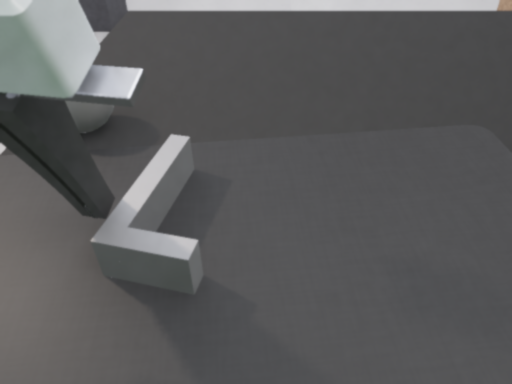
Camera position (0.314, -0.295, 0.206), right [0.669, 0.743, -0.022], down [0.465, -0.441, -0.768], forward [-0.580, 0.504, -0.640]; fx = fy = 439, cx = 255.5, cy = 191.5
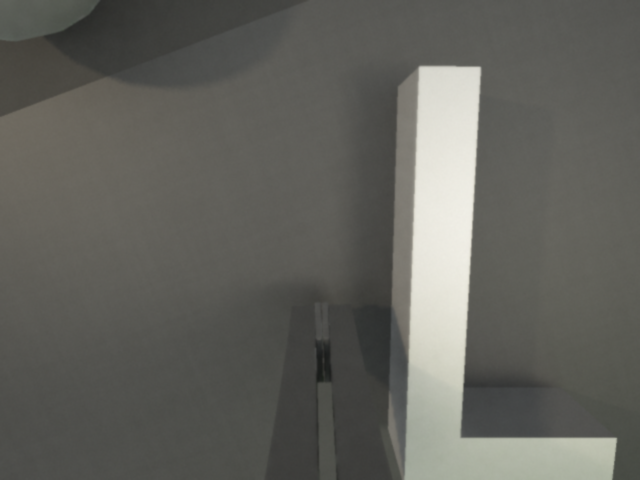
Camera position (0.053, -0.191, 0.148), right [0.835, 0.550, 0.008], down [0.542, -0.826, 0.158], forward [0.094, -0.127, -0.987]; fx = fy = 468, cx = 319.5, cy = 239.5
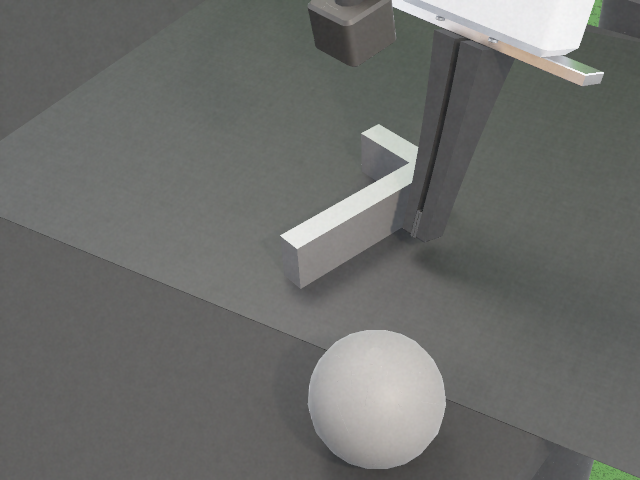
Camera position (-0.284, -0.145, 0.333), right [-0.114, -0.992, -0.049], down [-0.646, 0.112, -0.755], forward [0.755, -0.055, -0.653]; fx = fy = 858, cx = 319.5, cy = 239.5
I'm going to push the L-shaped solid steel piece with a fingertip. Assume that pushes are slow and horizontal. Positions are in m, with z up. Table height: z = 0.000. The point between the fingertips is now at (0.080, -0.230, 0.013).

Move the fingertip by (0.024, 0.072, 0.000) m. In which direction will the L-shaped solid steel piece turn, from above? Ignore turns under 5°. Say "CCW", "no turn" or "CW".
CW

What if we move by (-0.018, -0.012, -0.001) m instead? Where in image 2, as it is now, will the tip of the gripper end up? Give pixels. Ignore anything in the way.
(249, 323)

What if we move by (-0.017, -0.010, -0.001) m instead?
(255, 319)

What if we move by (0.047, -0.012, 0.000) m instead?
(425, 432)
